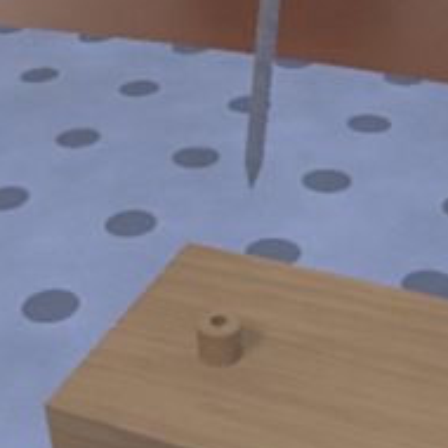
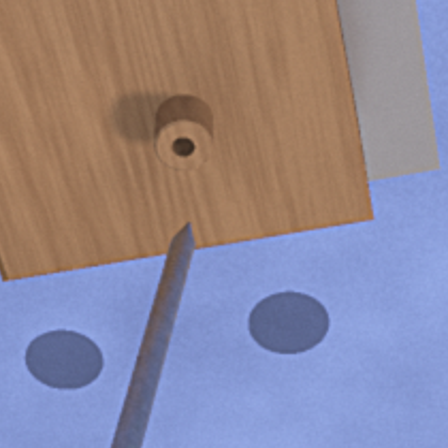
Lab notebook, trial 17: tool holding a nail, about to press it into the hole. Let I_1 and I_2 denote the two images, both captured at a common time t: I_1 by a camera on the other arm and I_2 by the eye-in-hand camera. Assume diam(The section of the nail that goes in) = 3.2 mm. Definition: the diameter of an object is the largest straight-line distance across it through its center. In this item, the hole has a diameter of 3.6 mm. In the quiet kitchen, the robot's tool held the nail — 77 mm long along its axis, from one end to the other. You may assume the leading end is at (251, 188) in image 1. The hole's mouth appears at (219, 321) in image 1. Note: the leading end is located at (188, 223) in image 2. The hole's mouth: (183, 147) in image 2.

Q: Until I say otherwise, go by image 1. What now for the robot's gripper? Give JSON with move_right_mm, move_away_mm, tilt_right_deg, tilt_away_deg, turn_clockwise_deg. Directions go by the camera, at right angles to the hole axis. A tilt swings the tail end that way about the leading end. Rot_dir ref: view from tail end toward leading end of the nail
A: {"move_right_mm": -6.8, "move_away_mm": 6.8, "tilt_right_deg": -6, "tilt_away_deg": -5, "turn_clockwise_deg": 0}
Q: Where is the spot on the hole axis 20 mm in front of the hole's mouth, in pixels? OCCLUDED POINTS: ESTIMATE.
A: (215, 236)
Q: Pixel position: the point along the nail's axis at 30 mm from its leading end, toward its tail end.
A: (267, 25)
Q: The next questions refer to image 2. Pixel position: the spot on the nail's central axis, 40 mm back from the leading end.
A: (132, 424)
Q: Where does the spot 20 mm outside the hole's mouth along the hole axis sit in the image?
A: (180, 222)
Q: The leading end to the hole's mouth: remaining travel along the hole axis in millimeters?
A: 33.8 mm
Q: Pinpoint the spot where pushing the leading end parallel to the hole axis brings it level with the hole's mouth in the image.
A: (191, 93)
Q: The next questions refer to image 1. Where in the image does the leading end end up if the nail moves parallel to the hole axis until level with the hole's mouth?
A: (254, 340)
